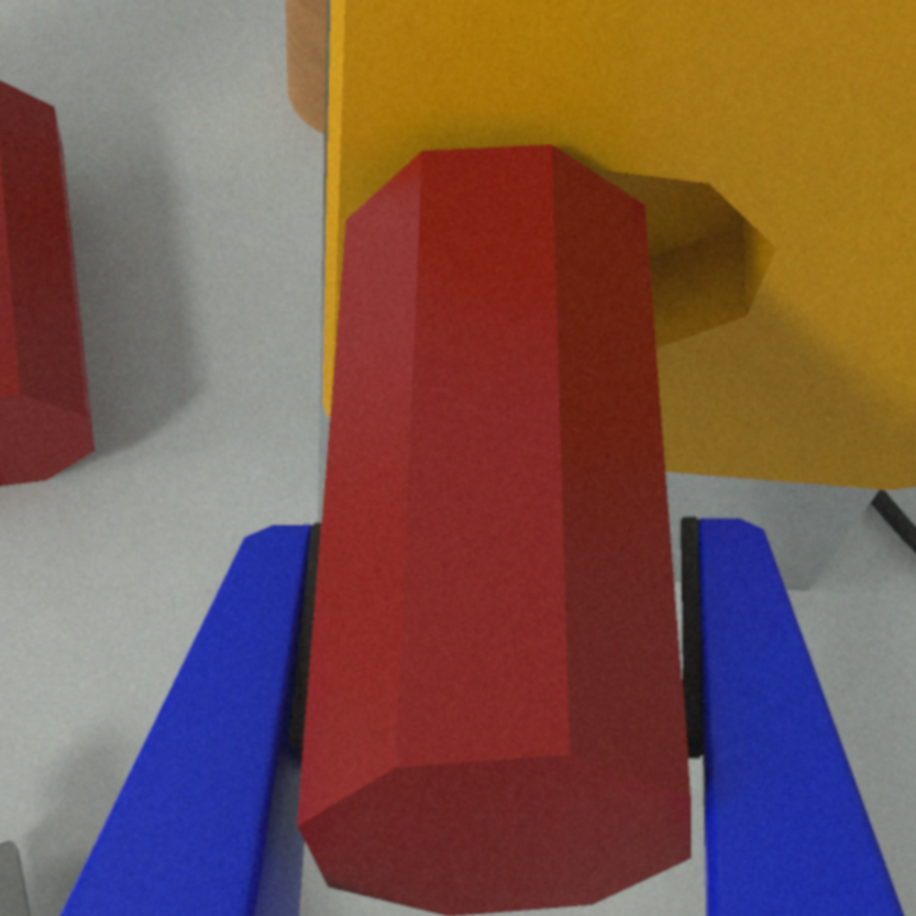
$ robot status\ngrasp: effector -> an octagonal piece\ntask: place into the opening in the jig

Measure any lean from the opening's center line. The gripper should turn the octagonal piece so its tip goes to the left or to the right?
So the tip goes to the right.
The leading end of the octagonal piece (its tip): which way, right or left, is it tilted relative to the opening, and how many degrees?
Left, 3°
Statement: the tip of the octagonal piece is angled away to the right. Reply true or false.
false
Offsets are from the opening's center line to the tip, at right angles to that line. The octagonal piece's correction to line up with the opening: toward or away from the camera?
Away
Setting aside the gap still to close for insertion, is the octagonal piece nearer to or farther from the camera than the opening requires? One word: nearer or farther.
nearer
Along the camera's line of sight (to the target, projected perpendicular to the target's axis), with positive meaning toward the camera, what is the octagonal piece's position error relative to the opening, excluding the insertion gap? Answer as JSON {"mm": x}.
{"mm": 6.8}
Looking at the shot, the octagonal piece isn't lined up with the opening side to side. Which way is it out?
Left
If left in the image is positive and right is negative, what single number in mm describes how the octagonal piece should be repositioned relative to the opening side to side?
-10.2 mm
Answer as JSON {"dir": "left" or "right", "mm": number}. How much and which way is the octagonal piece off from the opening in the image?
{"dir": "left", "mm": 10.2}
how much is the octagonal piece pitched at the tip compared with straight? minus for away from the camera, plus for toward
-8°
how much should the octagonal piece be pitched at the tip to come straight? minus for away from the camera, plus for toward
+8°
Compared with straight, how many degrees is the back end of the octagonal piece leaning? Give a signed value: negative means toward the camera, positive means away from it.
-8°
